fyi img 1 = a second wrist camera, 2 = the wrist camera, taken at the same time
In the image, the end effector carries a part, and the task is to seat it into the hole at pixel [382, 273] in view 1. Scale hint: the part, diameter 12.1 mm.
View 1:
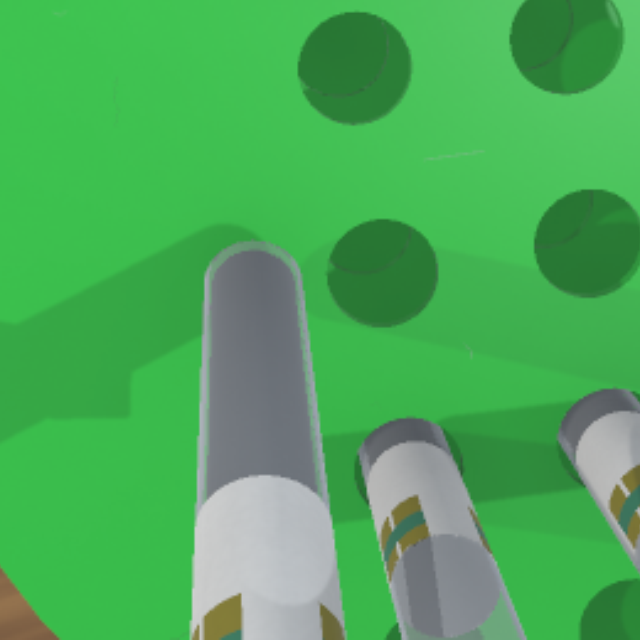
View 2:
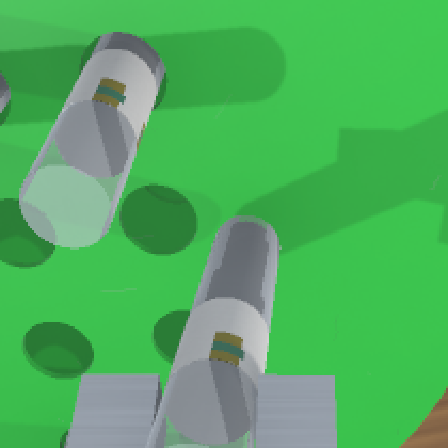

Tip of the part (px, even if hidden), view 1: (253, 280)
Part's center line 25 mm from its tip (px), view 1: (258, 405)
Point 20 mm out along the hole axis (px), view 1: (406, 331)
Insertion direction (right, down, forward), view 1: [-0.01, -0.12, 0.99]
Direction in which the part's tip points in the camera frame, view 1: [-0.01, -0.32, 0.95]
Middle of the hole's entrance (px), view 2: (158, 220)
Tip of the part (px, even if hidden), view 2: (247, 245)
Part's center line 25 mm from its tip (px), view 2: (236, 293)
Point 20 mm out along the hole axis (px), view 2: (143, 276)
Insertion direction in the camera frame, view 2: [-0.01, -0.65, 0.76]
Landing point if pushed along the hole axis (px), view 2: (249, 230)
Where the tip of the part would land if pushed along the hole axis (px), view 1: (252, 265)

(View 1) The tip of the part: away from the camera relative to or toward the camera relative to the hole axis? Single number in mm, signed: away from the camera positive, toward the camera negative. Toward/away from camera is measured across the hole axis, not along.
-5.2

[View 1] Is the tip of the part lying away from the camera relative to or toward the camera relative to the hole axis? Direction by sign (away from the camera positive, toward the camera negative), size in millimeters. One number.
-5.2

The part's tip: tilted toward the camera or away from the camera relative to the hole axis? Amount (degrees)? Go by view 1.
11 degrees toward

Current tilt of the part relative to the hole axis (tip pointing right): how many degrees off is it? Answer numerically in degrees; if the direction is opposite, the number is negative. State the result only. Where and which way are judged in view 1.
3

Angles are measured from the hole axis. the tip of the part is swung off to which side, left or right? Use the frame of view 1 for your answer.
right

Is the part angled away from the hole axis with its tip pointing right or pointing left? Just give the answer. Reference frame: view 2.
Right

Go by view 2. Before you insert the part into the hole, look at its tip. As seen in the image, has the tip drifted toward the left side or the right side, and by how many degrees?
The right side, 3 degrees
